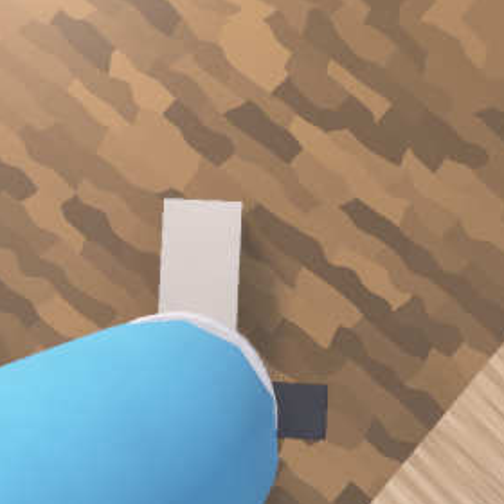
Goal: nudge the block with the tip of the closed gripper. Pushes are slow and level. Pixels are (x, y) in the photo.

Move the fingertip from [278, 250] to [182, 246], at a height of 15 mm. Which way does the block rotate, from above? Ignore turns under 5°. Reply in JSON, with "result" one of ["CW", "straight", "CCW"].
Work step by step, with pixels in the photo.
In the photo, it goes mostly left.
The center of mass is at [201, 267].
The push's line passes above the center of mass.
Pushing left, above the center of mass, turns it counterclockwise.
Answer: {"result": "CCW"}
